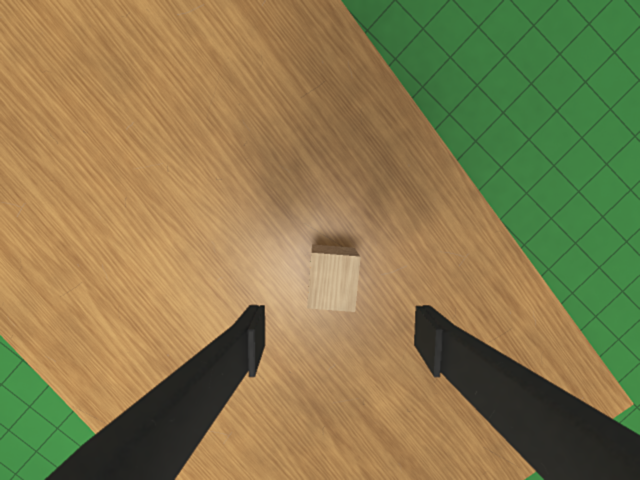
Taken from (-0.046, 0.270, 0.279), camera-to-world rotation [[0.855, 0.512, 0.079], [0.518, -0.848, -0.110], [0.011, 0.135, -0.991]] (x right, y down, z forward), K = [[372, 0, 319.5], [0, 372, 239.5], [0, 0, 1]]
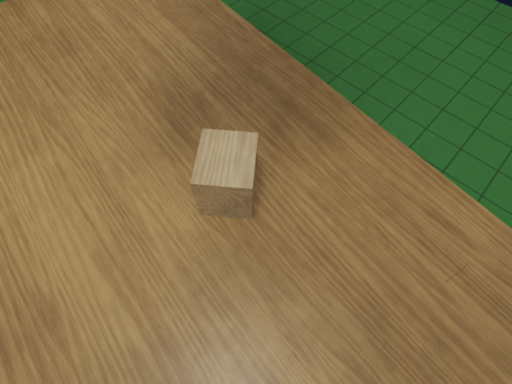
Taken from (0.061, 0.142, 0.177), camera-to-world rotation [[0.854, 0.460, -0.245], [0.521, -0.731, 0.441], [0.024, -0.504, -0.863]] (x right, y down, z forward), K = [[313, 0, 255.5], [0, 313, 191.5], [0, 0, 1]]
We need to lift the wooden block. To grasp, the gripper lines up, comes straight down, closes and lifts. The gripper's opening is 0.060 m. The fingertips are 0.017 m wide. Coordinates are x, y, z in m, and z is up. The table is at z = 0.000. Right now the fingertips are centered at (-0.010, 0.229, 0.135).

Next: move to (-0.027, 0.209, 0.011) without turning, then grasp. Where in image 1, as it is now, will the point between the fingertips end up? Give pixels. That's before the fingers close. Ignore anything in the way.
(294, 274)

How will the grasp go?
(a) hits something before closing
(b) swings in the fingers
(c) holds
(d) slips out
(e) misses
a

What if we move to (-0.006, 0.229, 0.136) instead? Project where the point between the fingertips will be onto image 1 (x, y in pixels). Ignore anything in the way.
(347, 330)

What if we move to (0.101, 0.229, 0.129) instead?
(552, 444)

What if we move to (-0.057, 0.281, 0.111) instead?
(307, 156)

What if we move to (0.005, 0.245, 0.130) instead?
(389, 304)

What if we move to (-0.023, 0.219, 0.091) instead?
(303, 297)

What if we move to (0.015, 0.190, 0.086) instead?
(335, 373)

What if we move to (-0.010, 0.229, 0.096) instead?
(335, 297)

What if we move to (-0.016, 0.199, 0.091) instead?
(296, 335)
